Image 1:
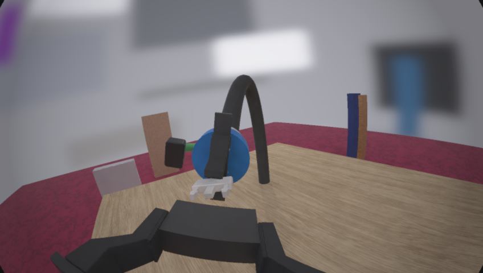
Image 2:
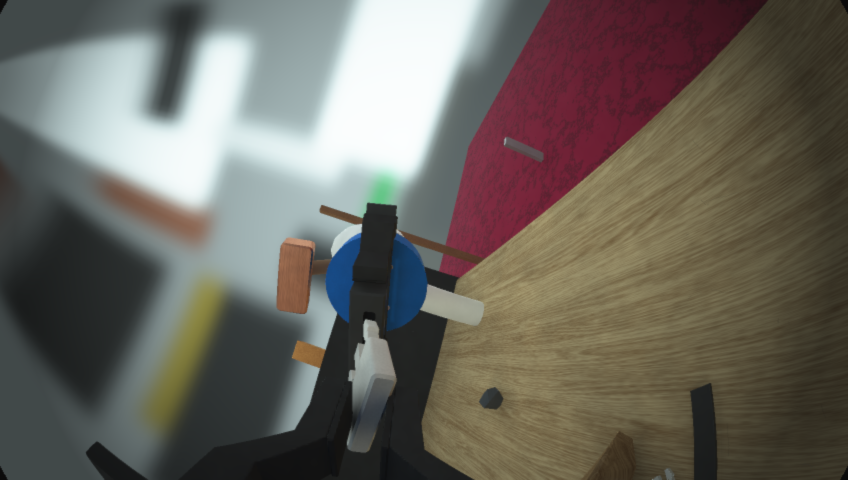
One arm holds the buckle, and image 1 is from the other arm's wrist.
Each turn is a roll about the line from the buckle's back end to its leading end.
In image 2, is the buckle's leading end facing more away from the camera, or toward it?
away
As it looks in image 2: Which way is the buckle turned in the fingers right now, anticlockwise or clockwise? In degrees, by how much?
13° clockwise
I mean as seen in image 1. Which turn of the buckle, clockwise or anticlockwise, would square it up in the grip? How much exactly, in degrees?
13° clockwise
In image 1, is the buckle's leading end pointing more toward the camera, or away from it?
toward
